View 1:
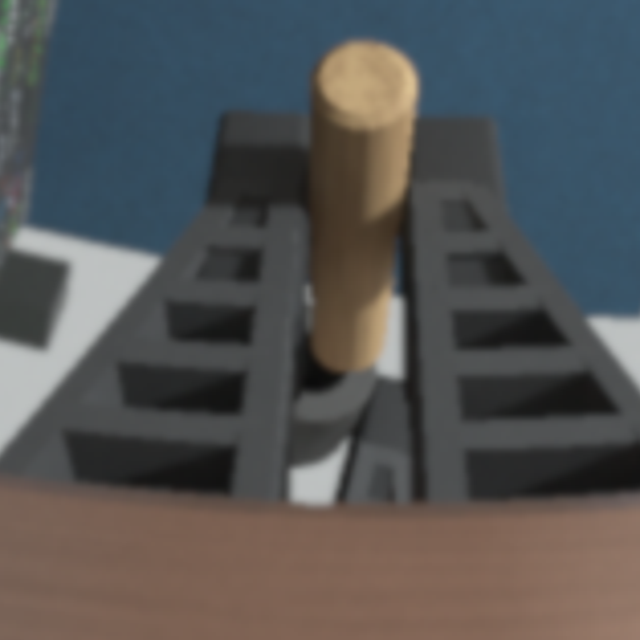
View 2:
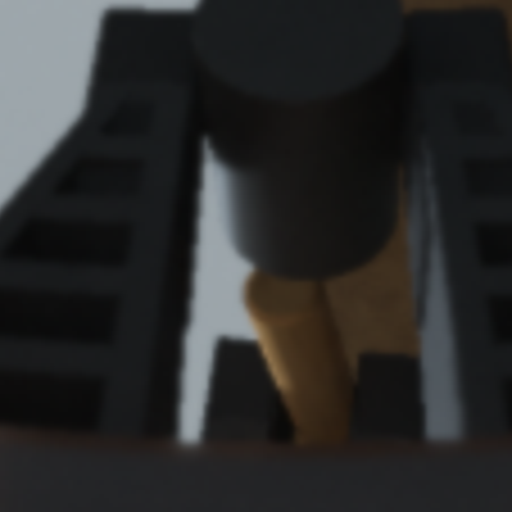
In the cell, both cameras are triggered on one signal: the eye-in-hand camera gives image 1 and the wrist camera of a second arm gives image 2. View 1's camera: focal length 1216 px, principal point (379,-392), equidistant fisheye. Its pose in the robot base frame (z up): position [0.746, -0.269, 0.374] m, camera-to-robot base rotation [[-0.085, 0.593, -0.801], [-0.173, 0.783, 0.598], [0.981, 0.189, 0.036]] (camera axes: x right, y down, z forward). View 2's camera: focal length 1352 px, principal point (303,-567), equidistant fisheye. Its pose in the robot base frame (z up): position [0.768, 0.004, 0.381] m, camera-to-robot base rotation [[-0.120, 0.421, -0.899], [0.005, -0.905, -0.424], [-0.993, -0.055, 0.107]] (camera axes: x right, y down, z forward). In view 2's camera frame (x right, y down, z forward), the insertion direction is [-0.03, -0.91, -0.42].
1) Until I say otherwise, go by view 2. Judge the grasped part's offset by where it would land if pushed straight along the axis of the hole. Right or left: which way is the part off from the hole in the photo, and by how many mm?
Left, 3.4 mm
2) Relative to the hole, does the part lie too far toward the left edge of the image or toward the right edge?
It lies too far toward the left edge.
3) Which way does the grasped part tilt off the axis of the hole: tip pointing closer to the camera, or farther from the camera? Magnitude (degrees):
Closer, 2 degrees
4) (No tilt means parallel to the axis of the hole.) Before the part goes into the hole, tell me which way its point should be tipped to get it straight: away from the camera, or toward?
Away
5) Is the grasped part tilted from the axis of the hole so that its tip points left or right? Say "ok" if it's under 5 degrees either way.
Left
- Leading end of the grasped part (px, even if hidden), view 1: (348,342)
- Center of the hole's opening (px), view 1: (311,361)
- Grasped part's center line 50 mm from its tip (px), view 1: (360,132)
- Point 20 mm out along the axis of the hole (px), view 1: (327,312)
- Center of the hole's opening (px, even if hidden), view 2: (309,209)
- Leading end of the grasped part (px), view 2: (281,287)
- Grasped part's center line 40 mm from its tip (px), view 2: (329,418)
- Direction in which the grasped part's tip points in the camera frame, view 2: [-0.14, -0.88, -0.45]
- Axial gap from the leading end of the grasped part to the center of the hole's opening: 14.2 mm
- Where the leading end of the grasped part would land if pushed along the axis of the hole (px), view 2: (274,218)
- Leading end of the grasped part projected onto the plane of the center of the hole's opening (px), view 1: (335,374)
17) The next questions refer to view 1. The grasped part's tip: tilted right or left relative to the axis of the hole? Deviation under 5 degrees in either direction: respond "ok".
Right
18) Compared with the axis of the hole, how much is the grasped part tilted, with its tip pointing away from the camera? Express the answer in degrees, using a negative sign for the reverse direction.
-2
